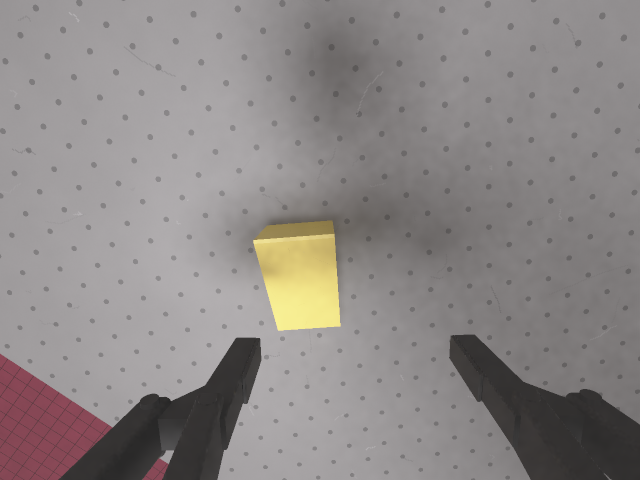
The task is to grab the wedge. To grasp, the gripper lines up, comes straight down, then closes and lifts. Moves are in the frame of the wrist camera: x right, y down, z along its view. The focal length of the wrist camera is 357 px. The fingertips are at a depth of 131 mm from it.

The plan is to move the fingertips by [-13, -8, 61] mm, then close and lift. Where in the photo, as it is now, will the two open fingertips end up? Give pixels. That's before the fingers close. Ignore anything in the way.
[255, 300] and [384, 298]

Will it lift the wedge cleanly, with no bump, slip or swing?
No
